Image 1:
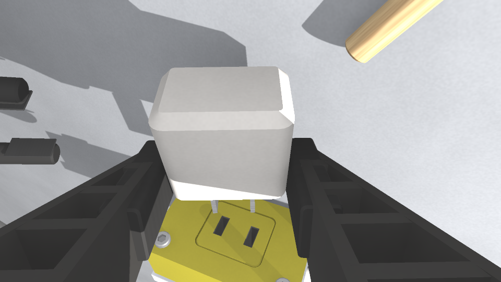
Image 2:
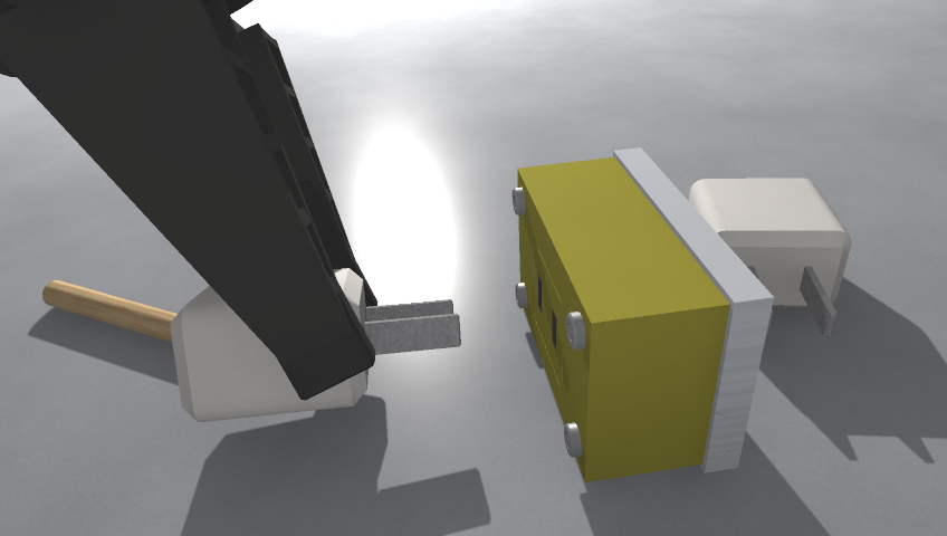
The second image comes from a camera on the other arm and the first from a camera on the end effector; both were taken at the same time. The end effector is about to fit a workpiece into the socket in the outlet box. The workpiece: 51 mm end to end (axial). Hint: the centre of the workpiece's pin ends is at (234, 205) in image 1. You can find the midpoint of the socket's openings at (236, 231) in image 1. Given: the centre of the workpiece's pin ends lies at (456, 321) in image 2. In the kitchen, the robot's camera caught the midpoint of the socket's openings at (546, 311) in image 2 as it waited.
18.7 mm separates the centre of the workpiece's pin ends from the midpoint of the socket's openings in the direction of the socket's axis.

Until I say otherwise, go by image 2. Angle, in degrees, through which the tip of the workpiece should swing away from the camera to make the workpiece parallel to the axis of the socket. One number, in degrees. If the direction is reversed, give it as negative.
-2
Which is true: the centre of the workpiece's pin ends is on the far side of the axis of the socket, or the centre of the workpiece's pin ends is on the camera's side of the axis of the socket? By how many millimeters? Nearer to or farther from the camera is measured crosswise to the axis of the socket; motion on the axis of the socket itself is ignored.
0.2 mm to the camera's side
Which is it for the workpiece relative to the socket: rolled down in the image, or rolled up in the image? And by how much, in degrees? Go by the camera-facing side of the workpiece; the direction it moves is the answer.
22 degrees up
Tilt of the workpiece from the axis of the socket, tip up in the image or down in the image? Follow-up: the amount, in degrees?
2 degrees down
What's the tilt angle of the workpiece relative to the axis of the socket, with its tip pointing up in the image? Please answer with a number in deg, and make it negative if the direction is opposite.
-2
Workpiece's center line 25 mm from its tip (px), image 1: (229, 160)
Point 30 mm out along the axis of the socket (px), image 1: (233, 184)
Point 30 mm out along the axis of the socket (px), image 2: (401, 330)
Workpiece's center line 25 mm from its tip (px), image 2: (332, 333)
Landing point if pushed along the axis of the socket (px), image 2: (546, 309)
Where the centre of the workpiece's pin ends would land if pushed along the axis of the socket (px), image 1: (235, 231)
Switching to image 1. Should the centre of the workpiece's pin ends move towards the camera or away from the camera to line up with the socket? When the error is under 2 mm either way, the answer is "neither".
neither
